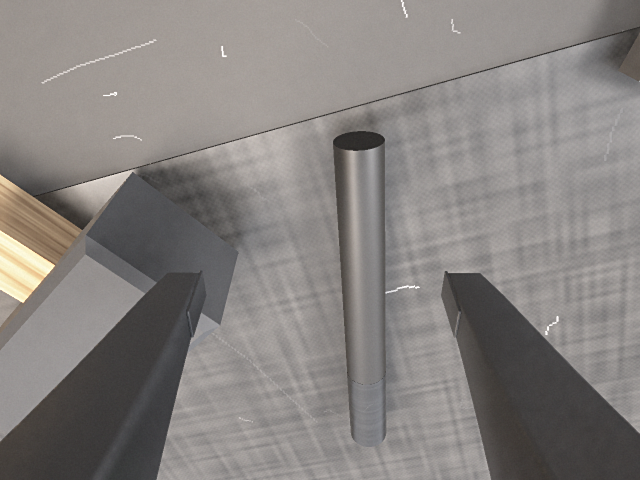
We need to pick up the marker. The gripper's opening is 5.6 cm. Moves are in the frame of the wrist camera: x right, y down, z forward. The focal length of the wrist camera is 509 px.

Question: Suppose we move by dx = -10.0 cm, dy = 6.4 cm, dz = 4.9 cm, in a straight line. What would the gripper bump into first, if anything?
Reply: Nothing

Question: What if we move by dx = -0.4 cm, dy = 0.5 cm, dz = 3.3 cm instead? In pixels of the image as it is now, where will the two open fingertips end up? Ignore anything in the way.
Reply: (216, 290) and (403, 290)

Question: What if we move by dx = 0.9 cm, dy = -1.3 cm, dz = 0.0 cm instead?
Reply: (243, 227) and (482, 227)
